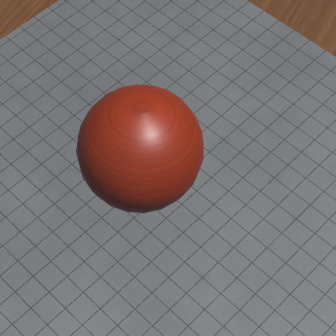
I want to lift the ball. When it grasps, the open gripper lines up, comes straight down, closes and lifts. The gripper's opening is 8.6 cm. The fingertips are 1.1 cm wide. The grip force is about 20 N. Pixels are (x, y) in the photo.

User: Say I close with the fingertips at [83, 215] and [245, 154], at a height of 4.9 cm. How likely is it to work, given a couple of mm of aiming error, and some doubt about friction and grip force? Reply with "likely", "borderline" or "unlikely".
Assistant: unlikely
